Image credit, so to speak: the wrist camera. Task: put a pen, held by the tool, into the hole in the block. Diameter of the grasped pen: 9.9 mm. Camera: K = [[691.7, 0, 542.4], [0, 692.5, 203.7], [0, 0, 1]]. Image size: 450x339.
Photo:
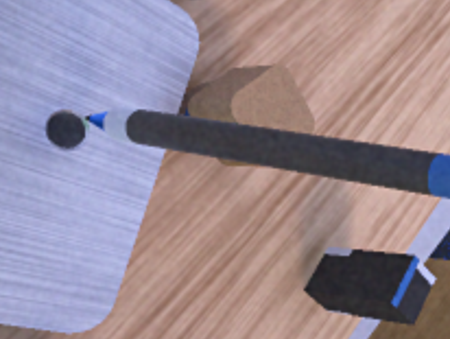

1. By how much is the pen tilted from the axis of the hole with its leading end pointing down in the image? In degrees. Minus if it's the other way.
-7.1
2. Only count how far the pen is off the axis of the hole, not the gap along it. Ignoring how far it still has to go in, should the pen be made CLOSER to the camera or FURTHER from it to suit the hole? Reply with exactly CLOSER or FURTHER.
CLOSER
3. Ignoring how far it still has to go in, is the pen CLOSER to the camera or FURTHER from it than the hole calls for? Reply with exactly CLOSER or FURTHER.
FURTHER
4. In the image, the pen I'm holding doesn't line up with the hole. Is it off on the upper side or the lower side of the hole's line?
upper
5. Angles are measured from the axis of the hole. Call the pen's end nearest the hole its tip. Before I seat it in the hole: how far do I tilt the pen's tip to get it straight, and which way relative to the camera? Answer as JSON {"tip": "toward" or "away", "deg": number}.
{"tip": "away", "deg": 5.0}
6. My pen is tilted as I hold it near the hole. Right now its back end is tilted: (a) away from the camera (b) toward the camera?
a
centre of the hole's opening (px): (68, 130)
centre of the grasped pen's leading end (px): (86, 118)
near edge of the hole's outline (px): (48, 130)
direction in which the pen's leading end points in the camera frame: [-0.91, -0.15, 0.38]
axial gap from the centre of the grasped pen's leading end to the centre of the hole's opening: 0.30 cm
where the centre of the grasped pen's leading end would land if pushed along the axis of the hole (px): (80, 118)
